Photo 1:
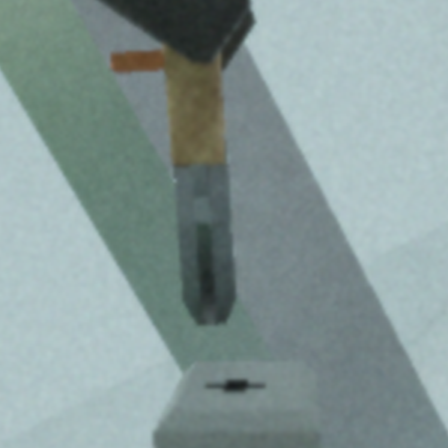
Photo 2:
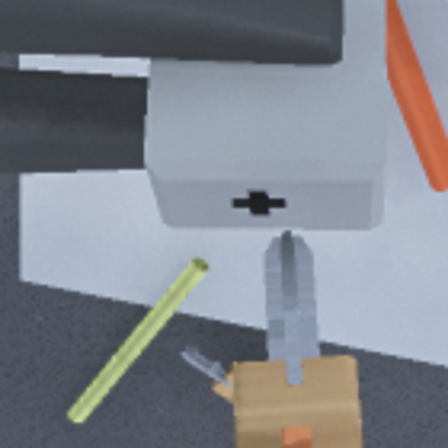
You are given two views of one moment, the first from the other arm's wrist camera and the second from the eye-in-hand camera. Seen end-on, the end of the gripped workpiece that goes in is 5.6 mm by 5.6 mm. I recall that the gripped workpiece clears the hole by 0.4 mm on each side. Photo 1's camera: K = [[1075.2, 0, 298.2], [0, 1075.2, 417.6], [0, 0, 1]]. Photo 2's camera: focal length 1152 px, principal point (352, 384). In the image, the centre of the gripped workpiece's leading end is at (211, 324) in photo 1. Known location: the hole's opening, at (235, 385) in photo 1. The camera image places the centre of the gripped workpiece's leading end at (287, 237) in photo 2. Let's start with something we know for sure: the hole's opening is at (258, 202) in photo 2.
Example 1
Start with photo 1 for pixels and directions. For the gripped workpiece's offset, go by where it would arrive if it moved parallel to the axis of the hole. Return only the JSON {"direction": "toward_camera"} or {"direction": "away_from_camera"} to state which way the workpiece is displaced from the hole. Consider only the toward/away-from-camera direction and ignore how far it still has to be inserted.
{"direction": "away_from_camera"}
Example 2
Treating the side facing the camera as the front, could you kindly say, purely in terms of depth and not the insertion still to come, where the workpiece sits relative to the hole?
Behind it
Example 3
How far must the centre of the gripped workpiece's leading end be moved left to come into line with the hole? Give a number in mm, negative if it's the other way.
-2.4
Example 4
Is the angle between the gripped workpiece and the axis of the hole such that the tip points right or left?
Right
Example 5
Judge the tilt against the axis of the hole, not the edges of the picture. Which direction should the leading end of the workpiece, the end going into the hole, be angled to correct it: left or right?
left
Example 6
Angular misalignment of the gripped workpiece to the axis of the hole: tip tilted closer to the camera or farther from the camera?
Closer
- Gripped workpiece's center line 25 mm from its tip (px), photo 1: (195, 80)
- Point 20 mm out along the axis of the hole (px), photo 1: (232, 190)
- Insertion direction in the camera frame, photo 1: [0.00, 0.97, 0.24]
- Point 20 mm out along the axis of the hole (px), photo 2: (254, 359)
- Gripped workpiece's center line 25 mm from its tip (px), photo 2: (299, 441)
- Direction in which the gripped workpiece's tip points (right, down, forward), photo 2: [-0.07, -0.92, 0.38]
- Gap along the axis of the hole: 5.9 mm
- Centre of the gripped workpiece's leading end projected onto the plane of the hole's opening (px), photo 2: (288, 192)
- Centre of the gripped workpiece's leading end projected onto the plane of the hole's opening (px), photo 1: (212, 378)
